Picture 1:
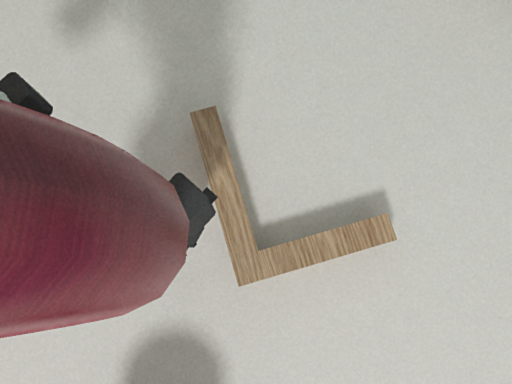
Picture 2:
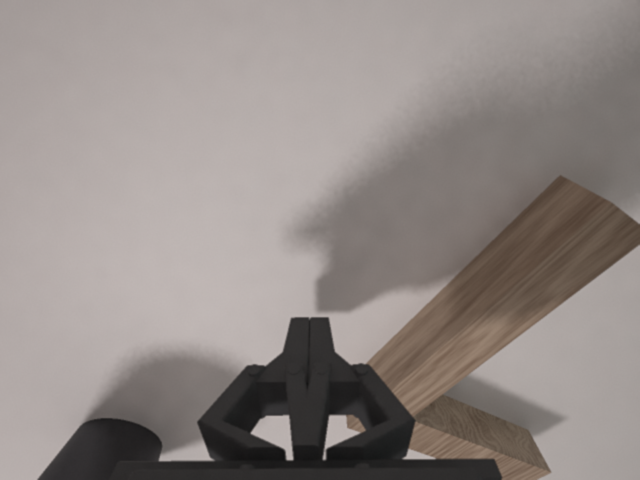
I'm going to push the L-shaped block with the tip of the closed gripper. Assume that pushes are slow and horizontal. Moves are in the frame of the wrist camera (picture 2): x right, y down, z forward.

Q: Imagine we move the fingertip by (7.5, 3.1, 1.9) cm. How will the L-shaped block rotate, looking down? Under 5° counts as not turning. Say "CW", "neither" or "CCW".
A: neither

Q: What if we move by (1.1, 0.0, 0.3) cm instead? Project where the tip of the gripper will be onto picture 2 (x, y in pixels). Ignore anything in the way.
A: (333, 332)
